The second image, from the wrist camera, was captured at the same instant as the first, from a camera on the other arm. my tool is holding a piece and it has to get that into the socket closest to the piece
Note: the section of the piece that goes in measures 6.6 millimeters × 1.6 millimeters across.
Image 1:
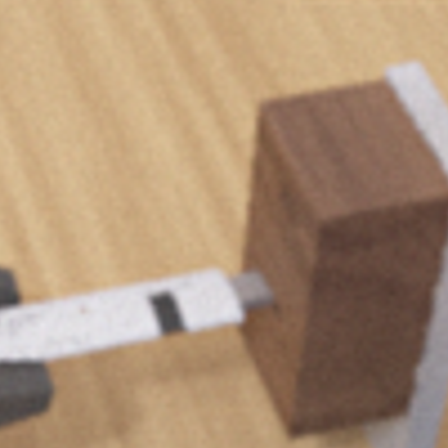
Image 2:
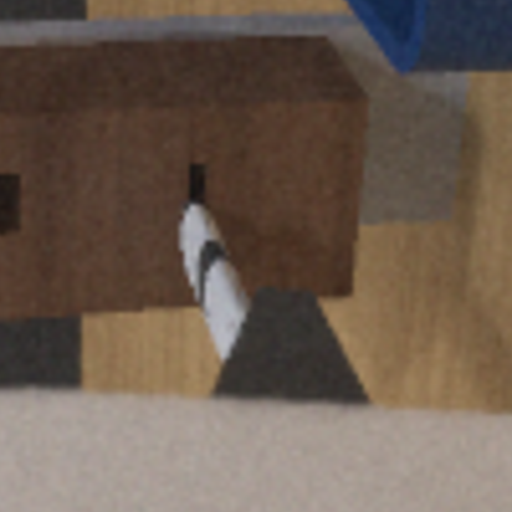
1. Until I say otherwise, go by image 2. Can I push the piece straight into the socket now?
No. Turn the piece 11° clockwise, as seen from its rear end. Shift the piece 0.0019 m right and 0.0035 m towards the camera. Then push it straight in.

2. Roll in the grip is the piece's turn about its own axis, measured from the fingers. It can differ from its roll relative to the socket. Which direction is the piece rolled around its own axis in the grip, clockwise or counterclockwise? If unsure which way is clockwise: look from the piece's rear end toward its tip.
Counterclockwise
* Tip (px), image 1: (265, 287)
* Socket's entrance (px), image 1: (275, 308)
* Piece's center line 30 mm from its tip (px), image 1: (68, 326)
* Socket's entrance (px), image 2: (197, 194)
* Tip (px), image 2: (192, 227)
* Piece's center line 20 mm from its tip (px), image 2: (230, 319)
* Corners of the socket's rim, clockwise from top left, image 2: (190, 165), (207, 164), (204, 221), (188, 222)
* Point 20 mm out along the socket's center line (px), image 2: (236, 283)
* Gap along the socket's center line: 0.0002 m
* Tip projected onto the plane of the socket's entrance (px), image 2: (192, 226)
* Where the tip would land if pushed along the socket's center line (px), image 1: (266, 287)
